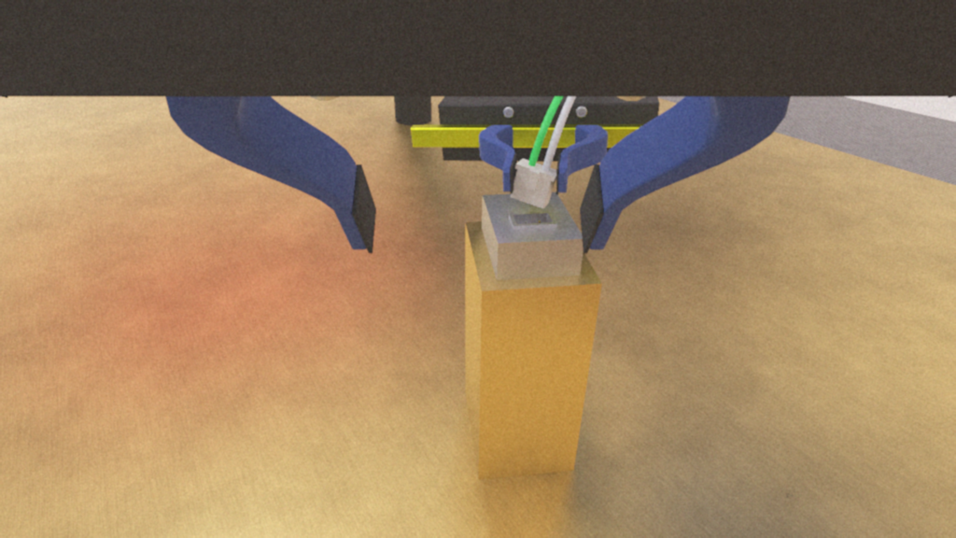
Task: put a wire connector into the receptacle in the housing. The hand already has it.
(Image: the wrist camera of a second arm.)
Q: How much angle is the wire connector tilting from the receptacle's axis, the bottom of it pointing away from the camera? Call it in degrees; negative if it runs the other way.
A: -2
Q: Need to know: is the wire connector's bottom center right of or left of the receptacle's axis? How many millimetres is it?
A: 1.9 mm left
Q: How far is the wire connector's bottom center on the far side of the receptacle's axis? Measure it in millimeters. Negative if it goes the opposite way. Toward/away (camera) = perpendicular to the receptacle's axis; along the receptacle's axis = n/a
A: -0.8
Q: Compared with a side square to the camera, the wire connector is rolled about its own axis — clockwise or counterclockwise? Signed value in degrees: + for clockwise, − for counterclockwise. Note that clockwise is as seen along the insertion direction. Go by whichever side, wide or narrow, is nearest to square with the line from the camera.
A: 11
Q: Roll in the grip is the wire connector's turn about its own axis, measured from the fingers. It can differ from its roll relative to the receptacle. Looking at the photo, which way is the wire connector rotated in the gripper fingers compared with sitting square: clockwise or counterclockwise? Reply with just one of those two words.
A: clockwise
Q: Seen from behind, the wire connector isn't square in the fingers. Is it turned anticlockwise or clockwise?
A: clockwise
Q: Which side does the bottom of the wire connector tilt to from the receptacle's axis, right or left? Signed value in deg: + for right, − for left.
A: -11
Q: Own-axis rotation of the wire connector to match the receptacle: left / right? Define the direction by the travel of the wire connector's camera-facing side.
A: Right
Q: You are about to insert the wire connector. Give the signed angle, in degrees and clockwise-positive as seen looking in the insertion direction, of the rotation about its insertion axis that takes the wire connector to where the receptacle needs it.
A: -29°
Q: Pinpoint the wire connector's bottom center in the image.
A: (529, 200)
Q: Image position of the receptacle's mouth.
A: (532, 218)
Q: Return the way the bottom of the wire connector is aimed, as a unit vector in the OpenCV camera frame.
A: [-0.21, 0.84, 0.49]
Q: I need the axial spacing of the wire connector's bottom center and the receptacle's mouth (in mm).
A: 8.8
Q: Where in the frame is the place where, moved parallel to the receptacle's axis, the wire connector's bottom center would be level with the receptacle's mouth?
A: (528, 219)
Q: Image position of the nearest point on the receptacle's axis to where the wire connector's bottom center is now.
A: (534, 199)
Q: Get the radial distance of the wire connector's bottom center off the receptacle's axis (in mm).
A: 2.1
